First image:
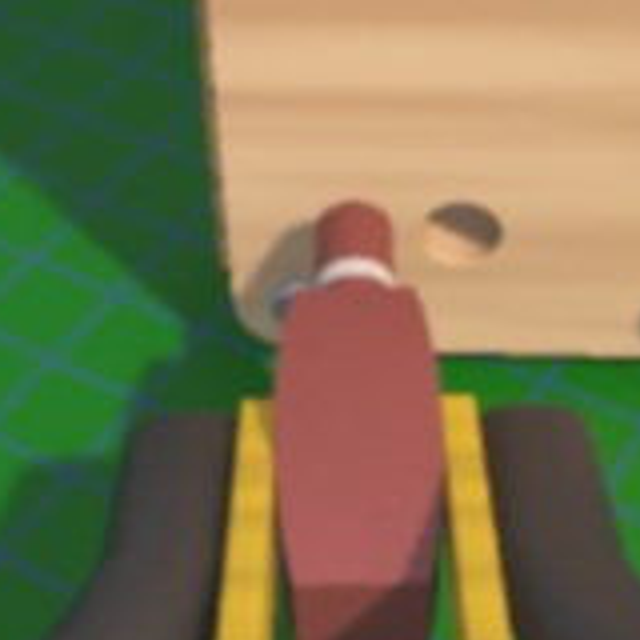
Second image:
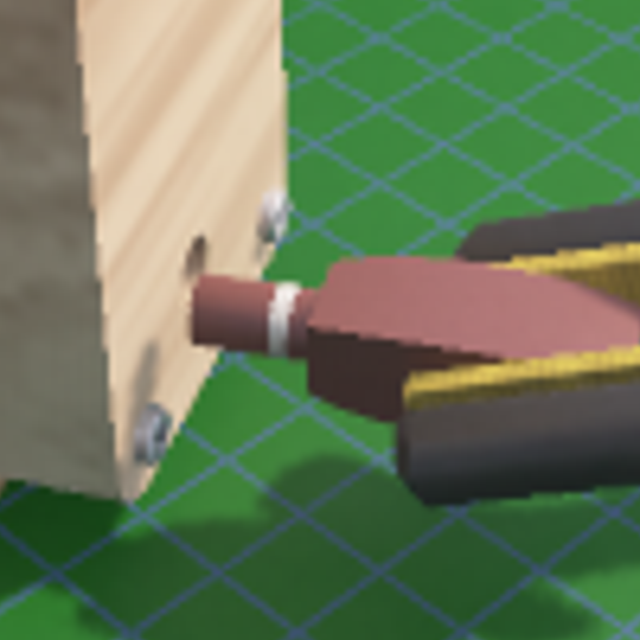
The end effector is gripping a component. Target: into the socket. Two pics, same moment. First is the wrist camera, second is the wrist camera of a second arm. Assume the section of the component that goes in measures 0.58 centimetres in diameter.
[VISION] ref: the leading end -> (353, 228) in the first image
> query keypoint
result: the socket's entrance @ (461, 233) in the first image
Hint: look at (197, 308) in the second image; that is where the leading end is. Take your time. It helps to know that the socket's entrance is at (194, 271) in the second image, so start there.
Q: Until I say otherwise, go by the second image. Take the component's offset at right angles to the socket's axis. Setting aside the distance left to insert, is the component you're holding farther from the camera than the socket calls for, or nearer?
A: Nearer
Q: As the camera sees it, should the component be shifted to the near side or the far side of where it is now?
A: the far side
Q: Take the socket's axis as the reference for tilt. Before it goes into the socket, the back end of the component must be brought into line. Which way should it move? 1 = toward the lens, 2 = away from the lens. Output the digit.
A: 1
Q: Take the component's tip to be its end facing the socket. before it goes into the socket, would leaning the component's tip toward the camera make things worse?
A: yes
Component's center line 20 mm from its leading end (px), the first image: (358, 433)
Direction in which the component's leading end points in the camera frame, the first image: [-0.02, -0.70, 0.71]
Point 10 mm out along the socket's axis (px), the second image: (310, 294)
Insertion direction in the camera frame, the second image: [-0.97, -0.18, 0.17]
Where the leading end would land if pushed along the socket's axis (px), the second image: (157, 300)
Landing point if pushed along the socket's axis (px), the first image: (355, 198)
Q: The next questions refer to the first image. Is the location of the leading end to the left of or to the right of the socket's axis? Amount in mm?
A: 8.0 mm left
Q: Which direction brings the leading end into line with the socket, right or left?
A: Right
